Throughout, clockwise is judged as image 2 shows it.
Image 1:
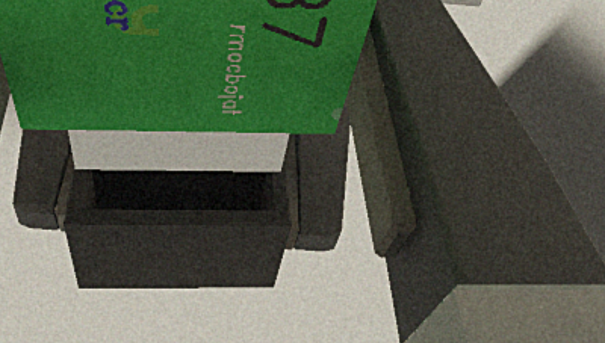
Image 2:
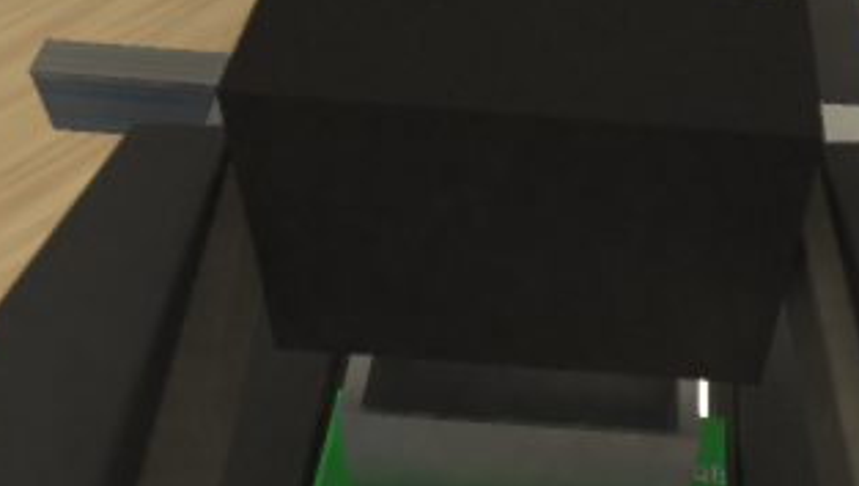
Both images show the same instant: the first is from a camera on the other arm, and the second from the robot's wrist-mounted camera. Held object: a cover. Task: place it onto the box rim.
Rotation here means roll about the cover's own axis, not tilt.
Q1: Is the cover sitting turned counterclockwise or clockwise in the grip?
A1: Clockwise

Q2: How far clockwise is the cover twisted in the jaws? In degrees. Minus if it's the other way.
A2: 5
